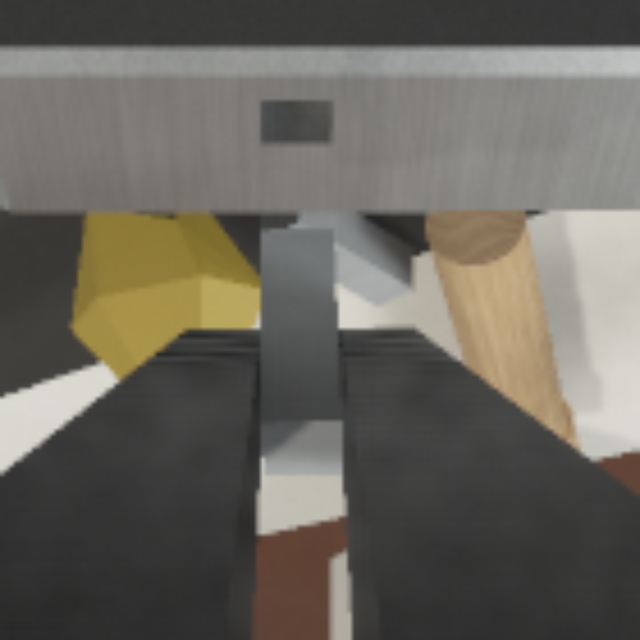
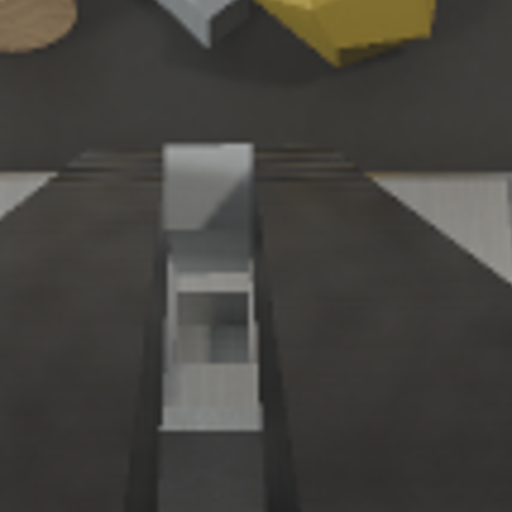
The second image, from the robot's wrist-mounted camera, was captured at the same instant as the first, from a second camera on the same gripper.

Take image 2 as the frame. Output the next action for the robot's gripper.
Tilt the held peg's tail end 16° away from the camera, pivoting on its tip. Shift the held peg 3 mm towards the camera. Then guide it straight in.
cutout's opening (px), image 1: (296, 123)
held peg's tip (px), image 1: (297, 255)
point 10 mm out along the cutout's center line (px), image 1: (296, 203)
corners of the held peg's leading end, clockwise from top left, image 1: (261, 229), (333, 228), (333, 281), (263, 282)
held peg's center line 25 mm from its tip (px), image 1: (301, 448)
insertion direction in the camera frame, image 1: [-0.01, -0.80, 0.60]
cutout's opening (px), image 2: (213, 327)
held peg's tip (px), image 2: (211, 236)
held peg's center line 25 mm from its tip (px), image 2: (208, 187)
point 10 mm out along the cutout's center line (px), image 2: (213, 287)
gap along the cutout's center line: 14 mm
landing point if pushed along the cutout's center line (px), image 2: (212, 295)
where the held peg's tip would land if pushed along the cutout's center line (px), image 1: (297, 142)
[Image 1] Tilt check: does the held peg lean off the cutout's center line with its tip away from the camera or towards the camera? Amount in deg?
away, 16°
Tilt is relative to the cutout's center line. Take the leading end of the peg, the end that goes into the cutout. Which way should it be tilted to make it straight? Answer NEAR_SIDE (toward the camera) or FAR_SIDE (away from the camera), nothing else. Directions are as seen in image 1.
NEAR_SIDE
